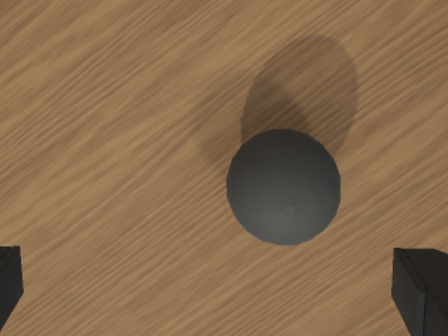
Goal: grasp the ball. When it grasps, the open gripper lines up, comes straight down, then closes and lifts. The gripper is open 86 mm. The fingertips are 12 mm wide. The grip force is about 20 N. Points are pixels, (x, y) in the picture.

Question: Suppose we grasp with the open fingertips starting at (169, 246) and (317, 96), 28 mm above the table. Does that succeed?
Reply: No
